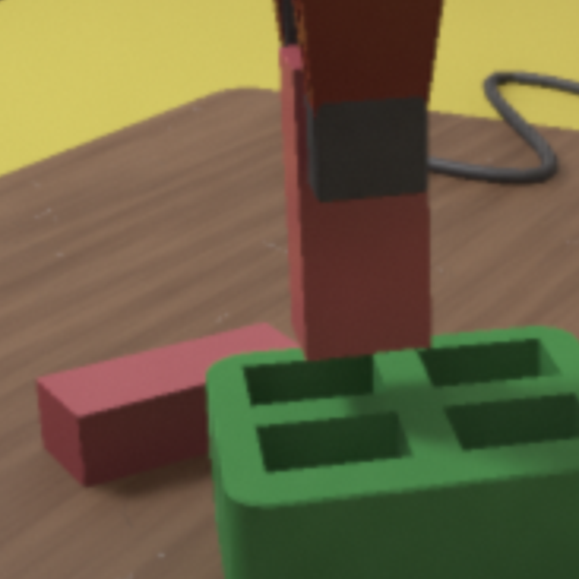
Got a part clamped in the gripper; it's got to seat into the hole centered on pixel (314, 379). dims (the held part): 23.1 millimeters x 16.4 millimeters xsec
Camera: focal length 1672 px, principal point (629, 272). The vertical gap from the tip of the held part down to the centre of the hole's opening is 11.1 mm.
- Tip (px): (361, 337)
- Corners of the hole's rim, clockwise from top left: (241, 366), (372, 353), (388, 392), (250, 406)
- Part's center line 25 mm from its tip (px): (356, 210)
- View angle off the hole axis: 66 degrees
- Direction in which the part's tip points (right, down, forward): [-0.03, 0.94, 0.35]
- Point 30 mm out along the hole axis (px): (307, 231)
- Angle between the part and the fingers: 6 degrees
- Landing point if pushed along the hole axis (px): (363, 391)
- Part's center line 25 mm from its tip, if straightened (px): (356, 210)

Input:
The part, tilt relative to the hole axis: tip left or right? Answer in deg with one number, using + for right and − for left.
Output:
0

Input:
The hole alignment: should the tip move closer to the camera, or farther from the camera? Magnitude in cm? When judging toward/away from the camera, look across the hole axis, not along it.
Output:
Farther, 0.70 cm

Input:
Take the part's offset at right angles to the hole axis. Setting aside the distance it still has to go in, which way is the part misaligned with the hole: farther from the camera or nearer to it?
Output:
Nearer

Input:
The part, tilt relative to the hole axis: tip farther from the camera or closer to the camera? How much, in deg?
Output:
0 degrees

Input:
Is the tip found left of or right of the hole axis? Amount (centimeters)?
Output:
Right, 0.91 cm
